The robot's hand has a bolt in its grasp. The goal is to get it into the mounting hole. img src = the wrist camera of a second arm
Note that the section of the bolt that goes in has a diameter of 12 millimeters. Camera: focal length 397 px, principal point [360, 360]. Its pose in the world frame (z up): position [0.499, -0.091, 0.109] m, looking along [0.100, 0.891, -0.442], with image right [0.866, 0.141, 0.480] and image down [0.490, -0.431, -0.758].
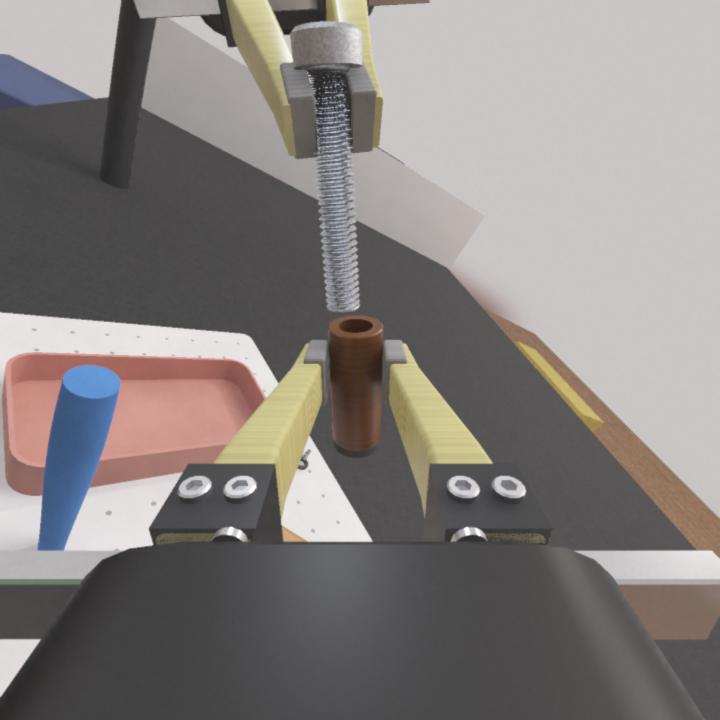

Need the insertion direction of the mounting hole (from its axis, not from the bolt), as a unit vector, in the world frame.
[0.48, 0.05, -0.87]

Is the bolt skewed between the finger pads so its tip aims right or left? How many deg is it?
Left, 2 degrees

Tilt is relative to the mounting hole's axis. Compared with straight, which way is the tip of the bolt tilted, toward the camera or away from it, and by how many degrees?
Away from the camera, 2°

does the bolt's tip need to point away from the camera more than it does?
no

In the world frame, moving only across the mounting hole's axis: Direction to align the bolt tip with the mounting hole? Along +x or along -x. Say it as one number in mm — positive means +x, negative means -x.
4.3

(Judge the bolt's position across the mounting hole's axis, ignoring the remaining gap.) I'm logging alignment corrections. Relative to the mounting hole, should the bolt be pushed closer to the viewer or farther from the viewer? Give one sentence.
It should be pushed closer to the viewer.

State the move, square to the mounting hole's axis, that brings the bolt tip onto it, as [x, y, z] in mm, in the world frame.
[4.3, -2.7, 2.2]

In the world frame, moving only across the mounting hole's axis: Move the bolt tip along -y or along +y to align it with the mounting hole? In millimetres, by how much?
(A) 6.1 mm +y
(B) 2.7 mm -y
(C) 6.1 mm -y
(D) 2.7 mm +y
B

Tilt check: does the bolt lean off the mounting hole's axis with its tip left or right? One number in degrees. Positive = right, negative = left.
2

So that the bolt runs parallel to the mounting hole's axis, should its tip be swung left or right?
Left

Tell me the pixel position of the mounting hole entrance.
[355, 325]

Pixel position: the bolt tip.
[343, 307]

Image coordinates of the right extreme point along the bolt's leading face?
[359, 306]

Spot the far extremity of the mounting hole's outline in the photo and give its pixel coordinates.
[355, 318]

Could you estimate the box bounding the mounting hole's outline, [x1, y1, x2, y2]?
[338, 318, 372, 332]

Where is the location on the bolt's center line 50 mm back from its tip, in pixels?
[333, 149]

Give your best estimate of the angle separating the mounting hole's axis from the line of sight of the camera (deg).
66 degrees

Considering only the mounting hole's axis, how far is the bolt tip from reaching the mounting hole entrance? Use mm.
5.8 mm

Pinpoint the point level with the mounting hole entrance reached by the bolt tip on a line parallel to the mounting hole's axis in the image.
[343, 321]
